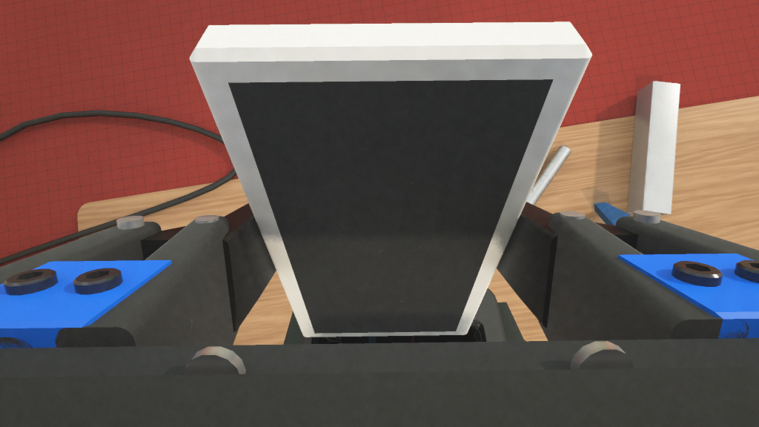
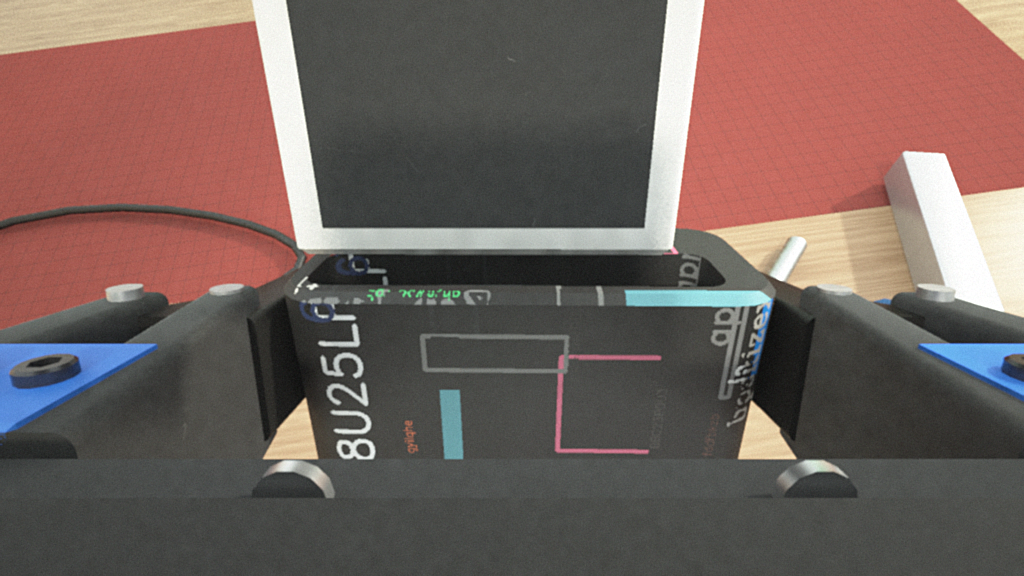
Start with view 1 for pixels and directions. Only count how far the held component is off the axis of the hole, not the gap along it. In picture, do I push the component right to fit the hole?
Yes
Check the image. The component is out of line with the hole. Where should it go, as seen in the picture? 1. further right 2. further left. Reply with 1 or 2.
1
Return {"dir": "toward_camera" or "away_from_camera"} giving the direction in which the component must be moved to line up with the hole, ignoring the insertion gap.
{"dir": "toward_camera"}
